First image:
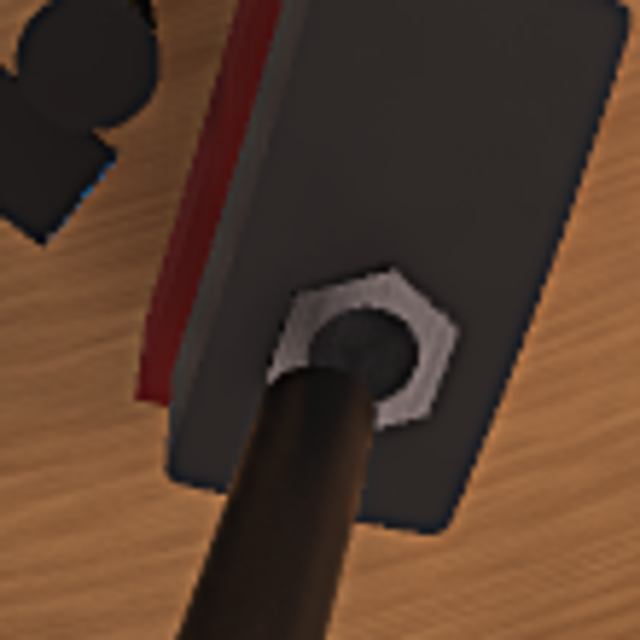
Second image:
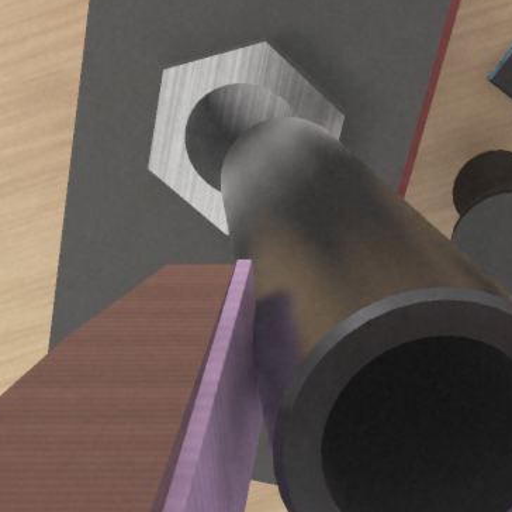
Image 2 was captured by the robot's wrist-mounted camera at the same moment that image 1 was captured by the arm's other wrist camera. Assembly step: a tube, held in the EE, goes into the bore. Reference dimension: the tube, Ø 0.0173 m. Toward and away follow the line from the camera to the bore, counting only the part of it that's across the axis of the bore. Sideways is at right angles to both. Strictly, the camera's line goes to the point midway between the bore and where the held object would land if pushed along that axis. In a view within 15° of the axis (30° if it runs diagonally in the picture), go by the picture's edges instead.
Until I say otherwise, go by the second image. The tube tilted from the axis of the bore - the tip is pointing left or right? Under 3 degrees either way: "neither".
left
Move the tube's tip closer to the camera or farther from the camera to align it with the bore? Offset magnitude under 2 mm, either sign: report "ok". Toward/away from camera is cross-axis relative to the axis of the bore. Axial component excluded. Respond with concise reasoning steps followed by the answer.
The second image: tip at [287, 182], bore at [245, 142]
The first image: tip at [318, 411], bore at [363, 357]
Let g be the gap along the axis, d the offset away from the second image's camera, and s the offset to the right in the second image
s ≈ 7.4 mm
In the second image it looks 2.4 mm out along the axis: 0.34 g + 0.94 d - 0.07 s = 2.4
In the first image it looks 6.5 mm out along the axis: 0.45 g - 0.72 d - 0.53 s = 6.5
Solving: g = 17.8 mm, d = -3.3 mm
So: farther
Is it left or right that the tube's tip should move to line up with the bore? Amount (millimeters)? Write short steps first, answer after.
Tip at [287, 182], bore at [245, 142]
Gap along the axis ≈ 17.6 mm
Pushed straight in, it lands at [299, 141]
Its miss has a component of 50.2 px right
Scale that way ≈ 6.82 px/mm
Offset = 50.2 / 6.82 = 7.4 mm
So: 7.4 mm left
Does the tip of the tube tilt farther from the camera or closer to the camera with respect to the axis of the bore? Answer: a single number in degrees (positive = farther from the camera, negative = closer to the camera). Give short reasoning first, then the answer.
Tip at [287, 182]
50 mm back along its center line: [349, 292]
If it were straight, that would be at [224, 392]
The difference has a component of 124.7 px closer to the camera
At about 10.5 px/mm, that's 124.7 / 10.5 = 11.9 mm
Its back end leans asin(11.9 / 50) = 14° that way, so its tip points farther from the camera
So: 14
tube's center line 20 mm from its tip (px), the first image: [293, 499]
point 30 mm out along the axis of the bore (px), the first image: [382, 451]
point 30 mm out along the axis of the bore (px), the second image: [209, 221]
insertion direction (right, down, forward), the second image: [-0.01, -0.44, 0.90]
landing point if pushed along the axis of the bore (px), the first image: [311, 359]
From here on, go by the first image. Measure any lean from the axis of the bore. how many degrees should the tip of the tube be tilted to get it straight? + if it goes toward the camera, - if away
-7°
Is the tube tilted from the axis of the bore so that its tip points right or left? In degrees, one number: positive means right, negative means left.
14
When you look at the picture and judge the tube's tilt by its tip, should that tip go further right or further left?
The tip should go further left.
